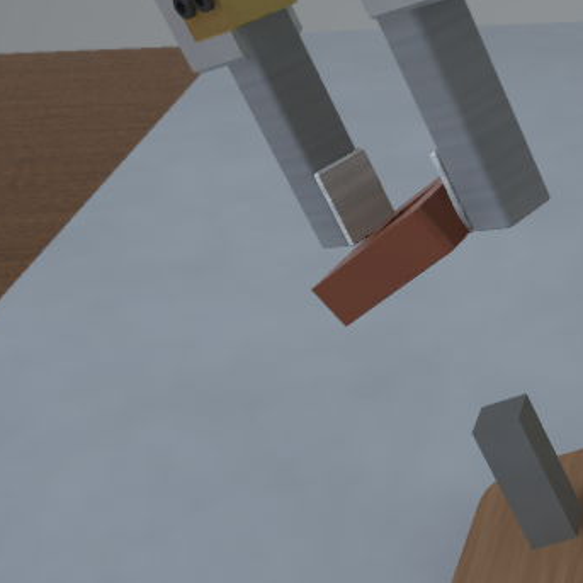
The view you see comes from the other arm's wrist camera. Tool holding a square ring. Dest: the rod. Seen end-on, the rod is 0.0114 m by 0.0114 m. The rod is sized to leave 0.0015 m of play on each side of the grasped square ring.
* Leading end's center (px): [438, 247]
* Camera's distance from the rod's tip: 28.0 cm
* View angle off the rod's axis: 66 deg
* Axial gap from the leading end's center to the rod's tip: 33 mm
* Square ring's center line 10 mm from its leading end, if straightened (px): [419, 209]
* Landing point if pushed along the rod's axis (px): [496, 364]
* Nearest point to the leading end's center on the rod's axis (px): [436, 286]
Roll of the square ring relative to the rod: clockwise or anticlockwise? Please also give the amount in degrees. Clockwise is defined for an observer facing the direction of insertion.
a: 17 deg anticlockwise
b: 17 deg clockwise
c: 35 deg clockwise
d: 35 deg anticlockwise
b
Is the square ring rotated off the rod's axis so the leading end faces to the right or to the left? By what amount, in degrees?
15 deg right
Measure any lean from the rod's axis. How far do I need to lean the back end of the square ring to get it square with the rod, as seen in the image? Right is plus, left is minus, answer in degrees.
15°
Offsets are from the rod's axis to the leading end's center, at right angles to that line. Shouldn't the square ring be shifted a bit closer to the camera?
Yes
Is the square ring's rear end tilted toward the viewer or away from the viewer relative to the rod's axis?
Away
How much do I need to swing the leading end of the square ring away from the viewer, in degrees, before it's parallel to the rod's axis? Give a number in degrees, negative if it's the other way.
11
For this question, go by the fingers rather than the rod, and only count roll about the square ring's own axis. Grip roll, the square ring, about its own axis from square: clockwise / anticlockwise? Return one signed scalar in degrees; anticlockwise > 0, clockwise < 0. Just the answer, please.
16
